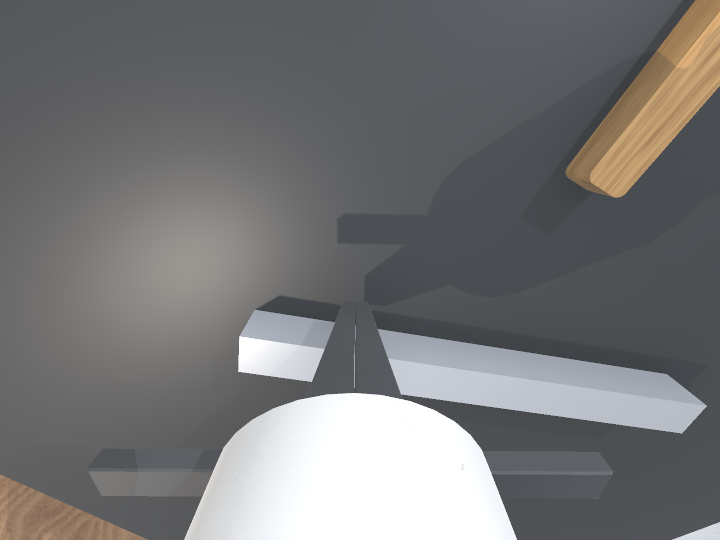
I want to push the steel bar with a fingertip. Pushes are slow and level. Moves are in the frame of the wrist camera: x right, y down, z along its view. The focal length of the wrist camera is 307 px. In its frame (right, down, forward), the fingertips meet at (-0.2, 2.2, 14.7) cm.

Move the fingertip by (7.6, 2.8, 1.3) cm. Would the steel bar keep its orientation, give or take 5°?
Yes

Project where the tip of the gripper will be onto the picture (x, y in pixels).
(501, 366)
